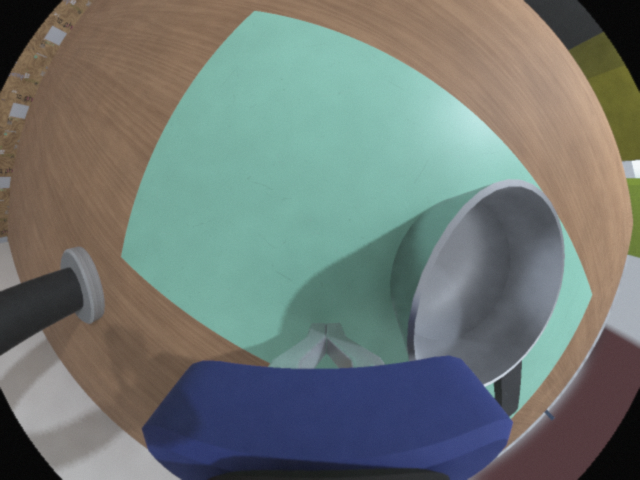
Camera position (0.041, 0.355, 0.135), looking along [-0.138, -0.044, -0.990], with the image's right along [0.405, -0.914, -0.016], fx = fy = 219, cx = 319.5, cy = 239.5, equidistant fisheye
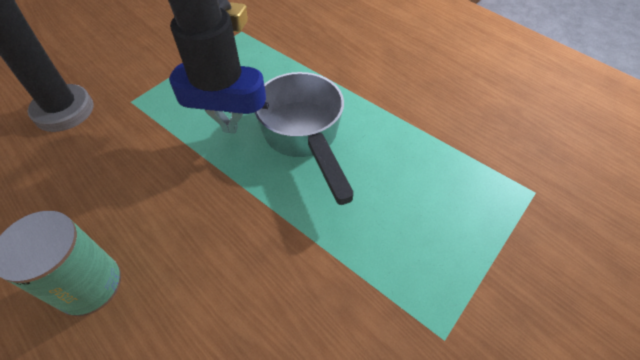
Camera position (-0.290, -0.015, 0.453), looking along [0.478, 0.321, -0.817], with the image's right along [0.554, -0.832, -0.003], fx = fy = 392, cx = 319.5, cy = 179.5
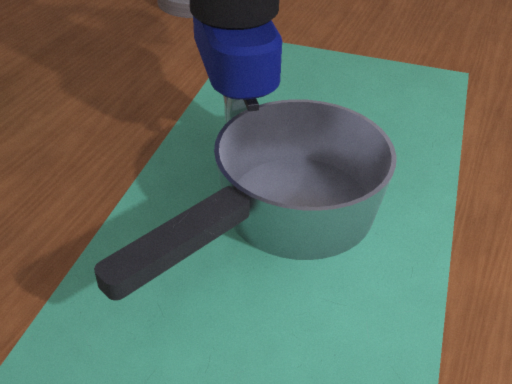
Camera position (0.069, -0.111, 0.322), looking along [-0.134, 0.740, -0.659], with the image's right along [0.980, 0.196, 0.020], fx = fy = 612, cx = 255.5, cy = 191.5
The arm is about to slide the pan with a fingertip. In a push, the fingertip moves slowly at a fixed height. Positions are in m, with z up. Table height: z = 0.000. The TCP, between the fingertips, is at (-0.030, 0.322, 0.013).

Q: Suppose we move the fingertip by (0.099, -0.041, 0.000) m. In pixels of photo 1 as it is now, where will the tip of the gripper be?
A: (449, 218)

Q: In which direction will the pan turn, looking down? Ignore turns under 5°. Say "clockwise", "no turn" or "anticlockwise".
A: clockwise
